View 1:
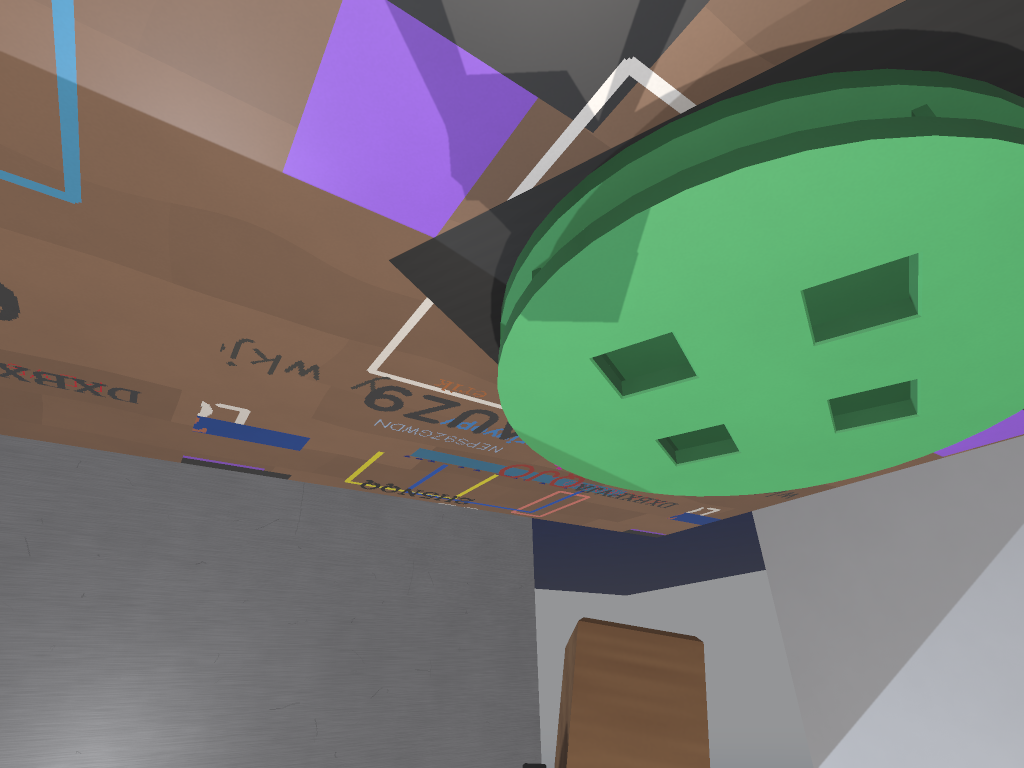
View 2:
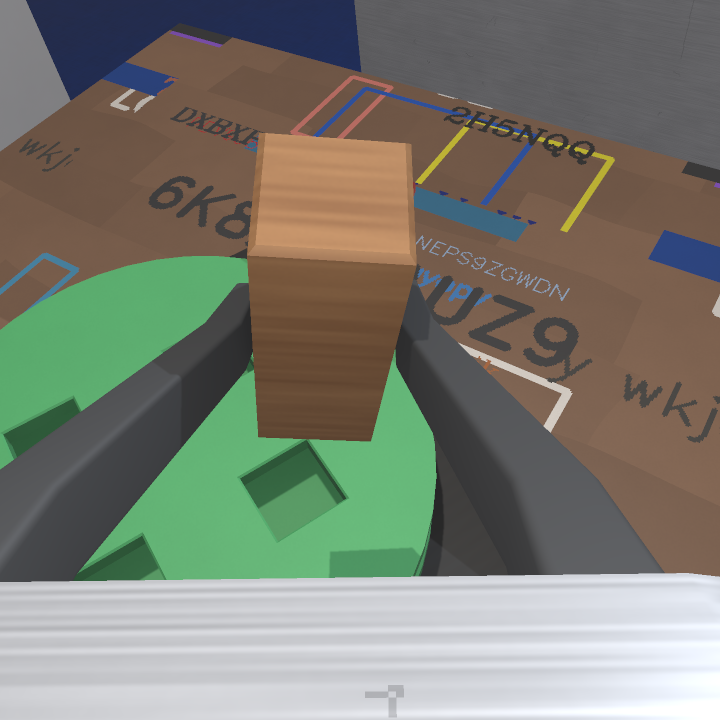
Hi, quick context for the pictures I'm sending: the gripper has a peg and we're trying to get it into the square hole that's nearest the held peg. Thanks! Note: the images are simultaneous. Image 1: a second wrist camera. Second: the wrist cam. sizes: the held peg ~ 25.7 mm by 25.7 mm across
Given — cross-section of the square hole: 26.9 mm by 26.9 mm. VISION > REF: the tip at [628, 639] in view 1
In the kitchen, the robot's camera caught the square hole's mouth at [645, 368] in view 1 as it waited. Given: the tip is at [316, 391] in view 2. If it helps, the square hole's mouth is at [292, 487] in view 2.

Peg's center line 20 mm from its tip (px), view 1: [625, 744]
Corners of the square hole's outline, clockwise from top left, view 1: [591, 359], [672, 333], [697, 377], [622, 397]
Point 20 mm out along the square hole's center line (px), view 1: [652, 419]
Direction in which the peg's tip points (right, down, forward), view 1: [0.15, -0.78, 0.60]
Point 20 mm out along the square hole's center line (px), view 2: [285, 462]
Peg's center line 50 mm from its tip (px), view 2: [328, 265]
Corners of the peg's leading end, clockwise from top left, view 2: [270, 347], [365, 352], [365, 438], [264, 434]
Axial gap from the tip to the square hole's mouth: 85.7 mm
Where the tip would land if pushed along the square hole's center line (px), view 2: [337, 522]
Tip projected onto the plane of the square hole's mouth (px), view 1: [604, 342]
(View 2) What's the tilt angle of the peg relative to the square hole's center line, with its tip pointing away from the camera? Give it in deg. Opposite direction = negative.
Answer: +4.9
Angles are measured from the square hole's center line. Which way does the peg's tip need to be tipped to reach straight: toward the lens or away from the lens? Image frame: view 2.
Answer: Toward the lens, by 4.9°.
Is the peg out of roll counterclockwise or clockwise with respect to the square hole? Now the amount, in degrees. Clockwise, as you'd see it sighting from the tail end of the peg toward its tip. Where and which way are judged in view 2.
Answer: Clockwise, 32.9°
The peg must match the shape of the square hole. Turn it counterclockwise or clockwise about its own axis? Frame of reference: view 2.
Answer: Counterclockwise
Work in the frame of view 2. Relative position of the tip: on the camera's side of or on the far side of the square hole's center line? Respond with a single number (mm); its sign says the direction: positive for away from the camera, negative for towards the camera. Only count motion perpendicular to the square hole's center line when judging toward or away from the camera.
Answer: -16.1
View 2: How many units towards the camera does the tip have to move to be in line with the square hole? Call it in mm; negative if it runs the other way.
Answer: -16.1
